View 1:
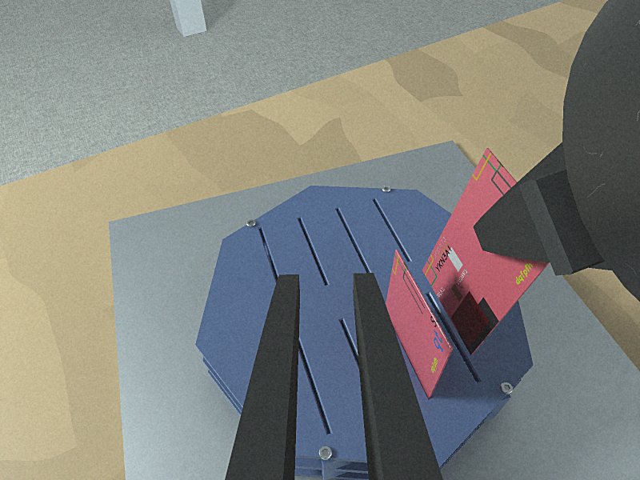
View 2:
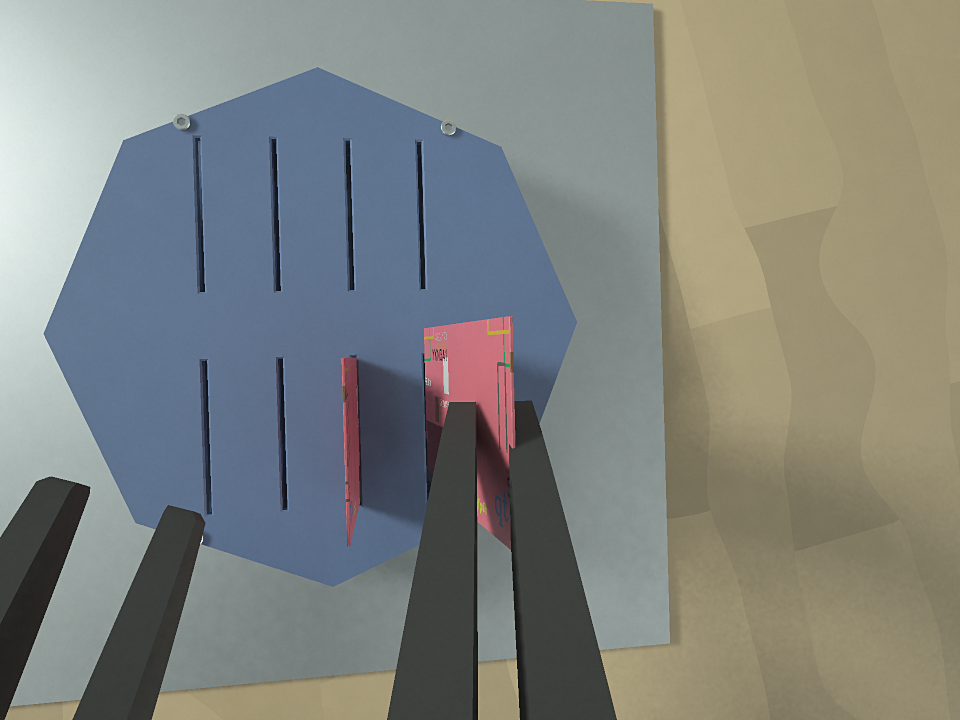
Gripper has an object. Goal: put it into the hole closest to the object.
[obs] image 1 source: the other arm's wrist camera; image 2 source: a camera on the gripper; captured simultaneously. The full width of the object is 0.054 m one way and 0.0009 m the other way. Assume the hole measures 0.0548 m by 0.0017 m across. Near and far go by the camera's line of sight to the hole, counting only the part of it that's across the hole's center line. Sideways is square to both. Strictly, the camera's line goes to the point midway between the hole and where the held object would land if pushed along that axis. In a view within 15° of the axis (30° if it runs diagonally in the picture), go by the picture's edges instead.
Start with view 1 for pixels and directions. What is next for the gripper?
Swing the object's back end 7.7° left and 6.7° to the near side, pivoting on its leading end. Shift the object 7.4 mm right and 6.4 mm to the near side. Then push it straight in.
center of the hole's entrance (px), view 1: x=451, y=334
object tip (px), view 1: x=445, y=310
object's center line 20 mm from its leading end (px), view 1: x=459, y=288
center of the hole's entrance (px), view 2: x=427, y=428
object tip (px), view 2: x=426, y=404
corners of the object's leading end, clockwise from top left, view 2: x=423, y=332, x=426, y=332, x=430, y=475, x=427, y=475
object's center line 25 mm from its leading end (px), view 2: x=444, y=410
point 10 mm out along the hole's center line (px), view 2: x=429, y=431
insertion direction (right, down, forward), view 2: [-0.14, 0.00, 0.99]
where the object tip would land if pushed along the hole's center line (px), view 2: x=425, y=402
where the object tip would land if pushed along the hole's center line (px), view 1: x=441, y=319
